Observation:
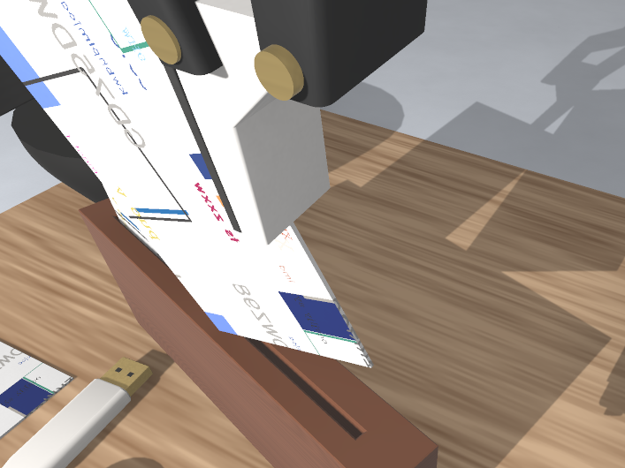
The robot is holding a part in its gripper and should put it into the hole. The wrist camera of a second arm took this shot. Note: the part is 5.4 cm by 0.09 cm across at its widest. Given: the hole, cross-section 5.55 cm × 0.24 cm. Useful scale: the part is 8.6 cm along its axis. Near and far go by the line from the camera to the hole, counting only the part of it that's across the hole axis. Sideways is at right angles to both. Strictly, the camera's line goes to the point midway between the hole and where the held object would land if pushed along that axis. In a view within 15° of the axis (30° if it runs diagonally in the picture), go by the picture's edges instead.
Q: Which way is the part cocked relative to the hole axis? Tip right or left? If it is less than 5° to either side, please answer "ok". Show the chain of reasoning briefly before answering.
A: Tip at (288, 346)
50 mm back along its center line: (155, 155)
If it were straight, that would be at (240, 154)
The difference has a component of 86.3 px left
At about 6.04 px/mm, that's 86.3 / 6.04 = 14.3 mm
Its rear end leans asin(14.3 / 50) = 17° that way, so its tip points right
So: right
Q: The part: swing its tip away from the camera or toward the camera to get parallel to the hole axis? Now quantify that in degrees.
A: away, 12°
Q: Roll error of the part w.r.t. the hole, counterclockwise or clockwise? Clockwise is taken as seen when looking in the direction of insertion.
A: counterclockwise
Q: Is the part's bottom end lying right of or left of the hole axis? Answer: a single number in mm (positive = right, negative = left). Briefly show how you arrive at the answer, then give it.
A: Tip at (288, 346), hole at (287, 368)
Gap along the axis ≈ 9.0 mm
Pushed straight in, it lands at (294, 369)
Its miss has a component of 6.2 px right
Scale that way ≈ 4.1 px/mm
Offset = 6.2 / 4.1 = 1.5 mm
So: 1.5
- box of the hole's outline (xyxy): [223, 311, 363, 437]
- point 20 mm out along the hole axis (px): (272, 312)
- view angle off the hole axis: 41°
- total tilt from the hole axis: 20°
